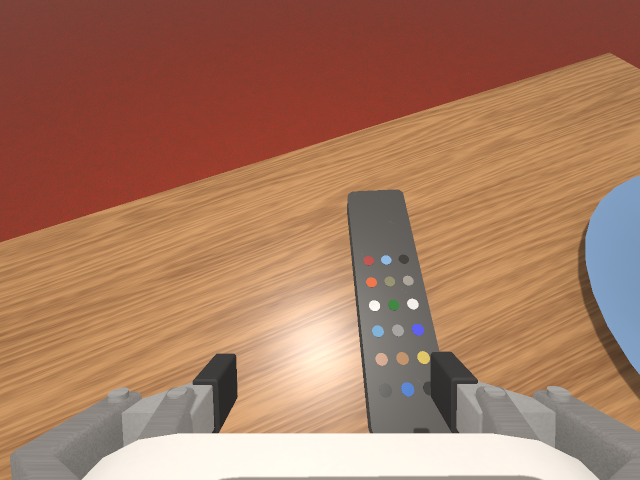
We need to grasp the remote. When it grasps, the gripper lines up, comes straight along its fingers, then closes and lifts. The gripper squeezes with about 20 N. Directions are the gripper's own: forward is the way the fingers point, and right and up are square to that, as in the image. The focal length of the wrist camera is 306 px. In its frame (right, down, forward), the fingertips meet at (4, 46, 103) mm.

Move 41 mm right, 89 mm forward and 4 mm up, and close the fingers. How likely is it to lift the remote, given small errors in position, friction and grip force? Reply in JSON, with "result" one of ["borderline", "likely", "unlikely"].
{"result": "unlikely"}

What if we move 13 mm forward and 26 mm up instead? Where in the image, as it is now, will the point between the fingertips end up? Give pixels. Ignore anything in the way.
(331, 289)

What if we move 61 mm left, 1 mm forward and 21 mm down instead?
(160, 431)
